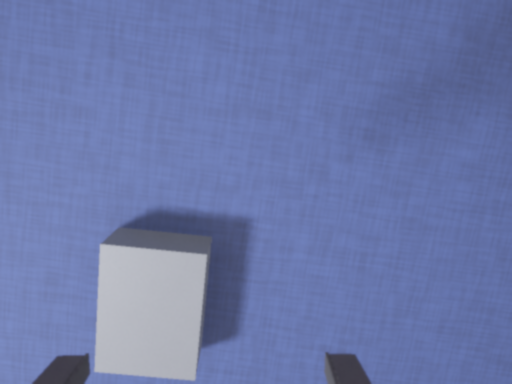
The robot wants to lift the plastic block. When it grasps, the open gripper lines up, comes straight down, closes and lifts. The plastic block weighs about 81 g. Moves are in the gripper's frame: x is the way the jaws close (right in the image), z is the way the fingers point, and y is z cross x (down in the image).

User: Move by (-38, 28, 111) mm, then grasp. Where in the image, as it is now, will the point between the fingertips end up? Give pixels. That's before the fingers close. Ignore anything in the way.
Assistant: (155, 286)

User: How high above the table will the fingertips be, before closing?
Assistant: 7 mm

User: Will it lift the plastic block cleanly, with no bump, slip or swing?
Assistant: Yes

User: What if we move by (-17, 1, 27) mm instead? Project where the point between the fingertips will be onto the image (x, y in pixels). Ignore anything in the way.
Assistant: (163, 315)

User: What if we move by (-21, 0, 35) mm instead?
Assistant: (155, 302)
